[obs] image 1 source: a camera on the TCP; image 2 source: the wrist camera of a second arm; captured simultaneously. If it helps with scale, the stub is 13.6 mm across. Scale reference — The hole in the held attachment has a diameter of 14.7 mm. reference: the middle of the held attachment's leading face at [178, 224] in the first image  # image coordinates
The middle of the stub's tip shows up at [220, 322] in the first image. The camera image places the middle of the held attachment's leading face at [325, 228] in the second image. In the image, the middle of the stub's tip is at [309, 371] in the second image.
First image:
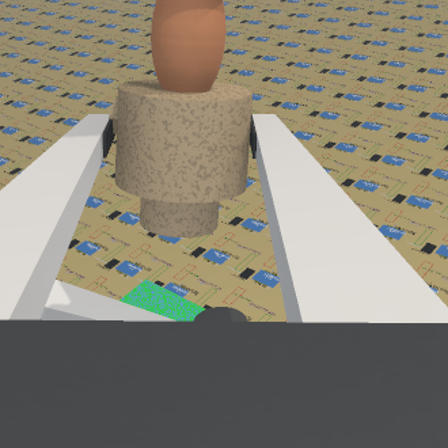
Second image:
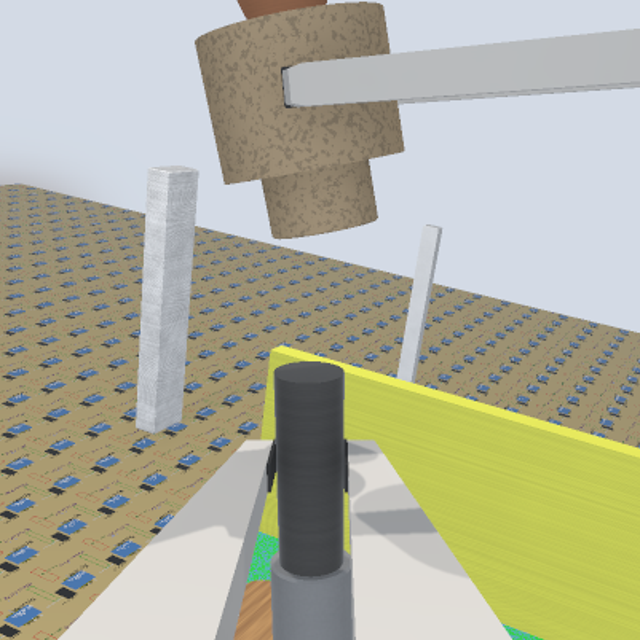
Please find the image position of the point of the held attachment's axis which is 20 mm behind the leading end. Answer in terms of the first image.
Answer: [182, 141]
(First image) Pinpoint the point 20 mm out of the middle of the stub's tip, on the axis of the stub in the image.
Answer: [216, 251]
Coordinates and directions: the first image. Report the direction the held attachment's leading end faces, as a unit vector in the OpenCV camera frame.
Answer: [-0.05, 0.99, 0.16]
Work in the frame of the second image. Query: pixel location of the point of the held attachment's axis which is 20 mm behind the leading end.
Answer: [303, 106]
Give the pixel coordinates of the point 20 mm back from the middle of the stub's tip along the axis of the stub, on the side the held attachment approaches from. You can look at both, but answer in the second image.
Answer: [307, 268]
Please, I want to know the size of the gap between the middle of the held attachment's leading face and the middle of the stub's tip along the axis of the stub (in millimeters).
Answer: 28 mm
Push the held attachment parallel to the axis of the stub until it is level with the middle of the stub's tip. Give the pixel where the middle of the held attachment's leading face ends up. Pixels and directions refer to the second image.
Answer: [326, 385]
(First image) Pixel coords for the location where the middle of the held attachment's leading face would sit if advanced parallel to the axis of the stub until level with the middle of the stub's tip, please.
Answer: [186, 326]
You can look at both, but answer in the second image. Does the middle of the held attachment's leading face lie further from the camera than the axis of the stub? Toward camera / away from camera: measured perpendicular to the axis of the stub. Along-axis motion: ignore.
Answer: No
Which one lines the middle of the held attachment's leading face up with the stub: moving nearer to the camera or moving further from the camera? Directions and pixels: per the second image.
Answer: Further
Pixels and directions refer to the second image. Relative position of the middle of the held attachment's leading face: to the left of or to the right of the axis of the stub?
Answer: Right
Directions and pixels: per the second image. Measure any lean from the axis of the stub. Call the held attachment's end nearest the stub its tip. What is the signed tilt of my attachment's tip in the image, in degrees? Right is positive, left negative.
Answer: 9.9°
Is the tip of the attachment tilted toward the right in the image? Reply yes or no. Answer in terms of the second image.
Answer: yes
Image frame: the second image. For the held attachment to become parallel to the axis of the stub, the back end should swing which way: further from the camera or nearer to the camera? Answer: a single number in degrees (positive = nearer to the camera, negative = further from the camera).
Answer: 4.1
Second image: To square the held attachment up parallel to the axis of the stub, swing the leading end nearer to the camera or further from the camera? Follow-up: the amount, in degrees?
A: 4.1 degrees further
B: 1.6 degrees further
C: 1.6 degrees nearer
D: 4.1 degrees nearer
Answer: A
